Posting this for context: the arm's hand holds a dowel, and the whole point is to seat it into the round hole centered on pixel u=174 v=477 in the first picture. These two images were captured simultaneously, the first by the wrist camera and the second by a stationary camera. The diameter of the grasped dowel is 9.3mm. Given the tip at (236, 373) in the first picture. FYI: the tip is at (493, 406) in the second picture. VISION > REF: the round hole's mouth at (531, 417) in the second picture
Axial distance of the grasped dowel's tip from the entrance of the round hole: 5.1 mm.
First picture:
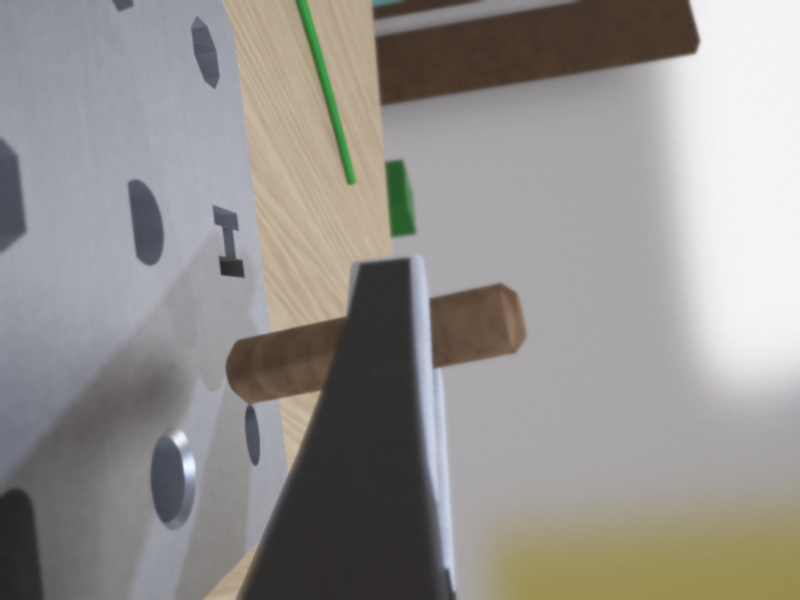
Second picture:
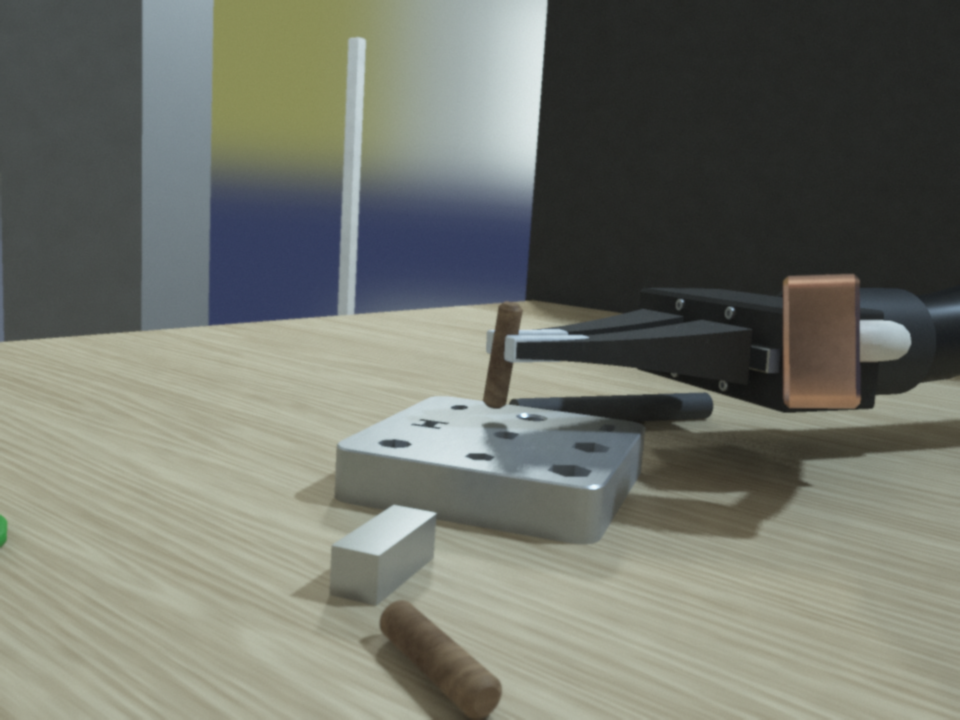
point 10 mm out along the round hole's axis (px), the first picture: (250, 469)
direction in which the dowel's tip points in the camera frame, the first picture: [-0.95, 0.21, 0.24]
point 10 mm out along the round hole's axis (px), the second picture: (533, 392)
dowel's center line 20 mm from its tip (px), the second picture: (502, 357)
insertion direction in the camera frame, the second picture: [-0.07, 0.98, 0.17]
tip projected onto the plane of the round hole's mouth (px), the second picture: (492, 419)
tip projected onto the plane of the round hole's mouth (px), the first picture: (202, 377)
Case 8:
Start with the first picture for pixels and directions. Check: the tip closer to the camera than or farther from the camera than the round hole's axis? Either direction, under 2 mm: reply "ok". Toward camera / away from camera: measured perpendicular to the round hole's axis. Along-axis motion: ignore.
farther
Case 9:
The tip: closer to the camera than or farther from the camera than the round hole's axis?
farther
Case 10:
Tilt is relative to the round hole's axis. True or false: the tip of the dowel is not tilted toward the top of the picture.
True
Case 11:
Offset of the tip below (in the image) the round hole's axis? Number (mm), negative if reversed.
-12.8
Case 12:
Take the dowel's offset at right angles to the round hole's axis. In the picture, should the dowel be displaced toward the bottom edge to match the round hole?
Yes
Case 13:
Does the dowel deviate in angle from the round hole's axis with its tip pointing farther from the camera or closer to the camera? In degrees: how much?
7.7 deg farther
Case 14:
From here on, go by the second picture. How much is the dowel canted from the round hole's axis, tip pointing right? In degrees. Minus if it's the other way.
-5.7
